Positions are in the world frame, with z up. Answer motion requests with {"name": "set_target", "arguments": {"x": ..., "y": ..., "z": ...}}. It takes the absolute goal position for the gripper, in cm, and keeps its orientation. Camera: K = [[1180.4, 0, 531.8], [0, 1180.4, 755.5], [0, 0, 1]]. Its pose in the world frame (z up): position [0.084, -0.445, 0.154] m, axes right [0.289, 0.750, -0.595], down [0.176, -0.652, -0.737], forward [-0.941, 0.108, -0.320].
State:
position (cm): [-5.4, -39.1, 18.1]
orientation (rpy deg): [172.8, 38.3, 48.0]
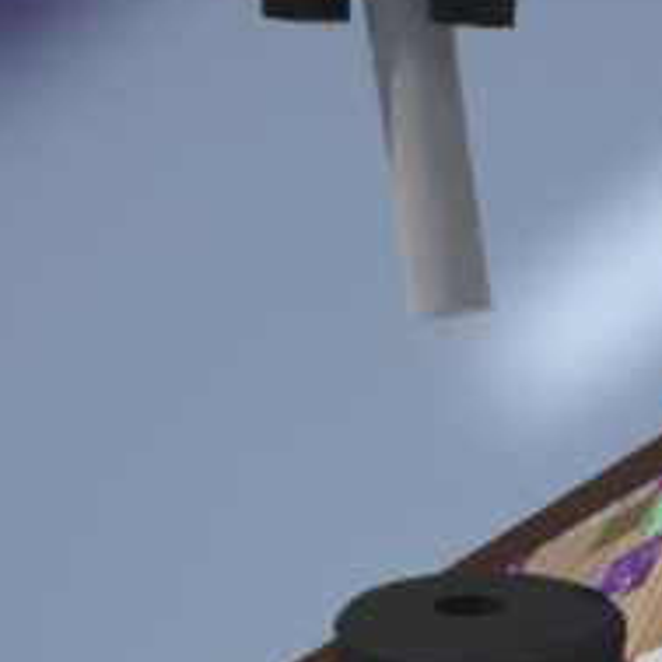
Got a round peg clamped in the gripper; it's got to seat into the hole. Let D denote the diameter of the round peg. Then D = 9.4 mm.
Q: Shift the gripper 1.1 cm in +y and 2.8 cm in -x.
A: {"name": "set_target", "arguments": {"x": -8.2, "y": -38.0, "z": 18.1}}
